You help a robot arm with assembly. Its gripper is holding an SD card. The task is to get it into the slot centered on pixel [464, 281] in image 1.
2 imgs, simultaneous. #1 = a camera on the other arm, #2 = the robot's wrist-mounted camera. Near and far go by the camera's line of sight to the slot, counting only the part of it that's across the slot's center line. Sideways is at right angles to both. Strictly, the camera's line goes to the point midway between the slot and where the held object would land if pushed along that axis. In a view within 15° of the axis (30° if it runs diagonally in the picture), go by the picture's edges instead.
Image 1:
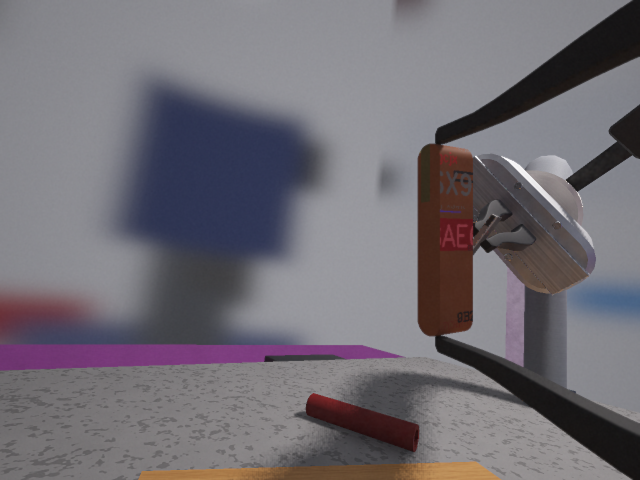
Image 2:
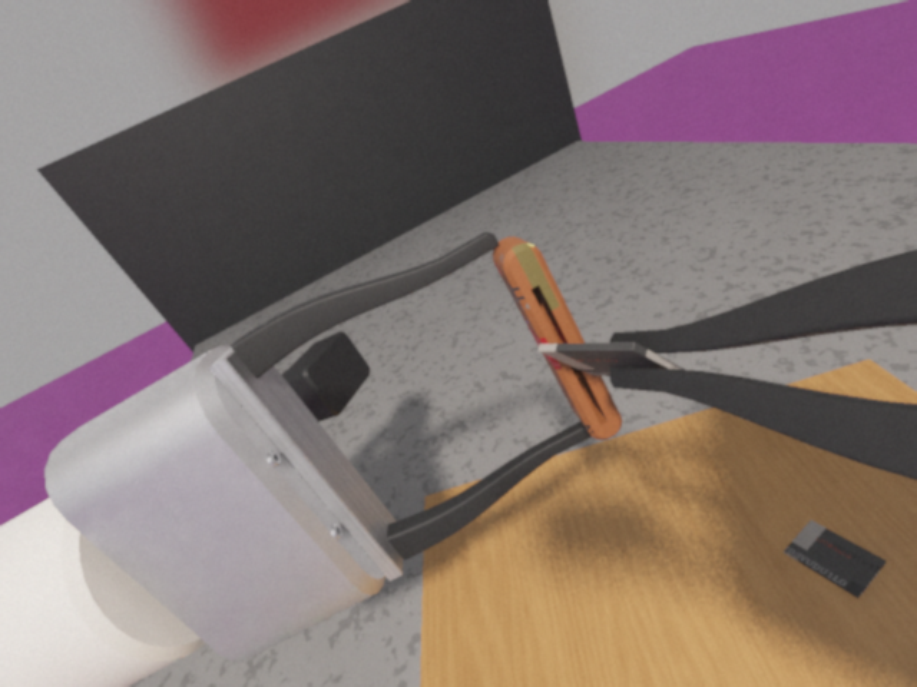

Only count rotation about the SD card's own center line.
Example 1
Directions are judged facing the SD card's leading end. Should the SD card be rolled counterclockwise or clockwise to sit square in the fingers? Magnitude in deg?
clockwise, 17°
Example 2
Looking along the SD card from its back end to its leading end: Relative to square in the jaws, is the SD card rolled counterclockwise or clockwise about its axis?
clockwise
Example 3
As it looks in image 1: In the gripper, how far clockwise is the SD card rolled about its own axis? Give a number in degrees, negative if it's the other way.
-17
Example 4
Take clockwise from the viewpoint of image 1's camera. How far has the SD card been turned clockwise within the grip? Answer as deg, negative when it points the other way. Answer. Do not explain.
-17
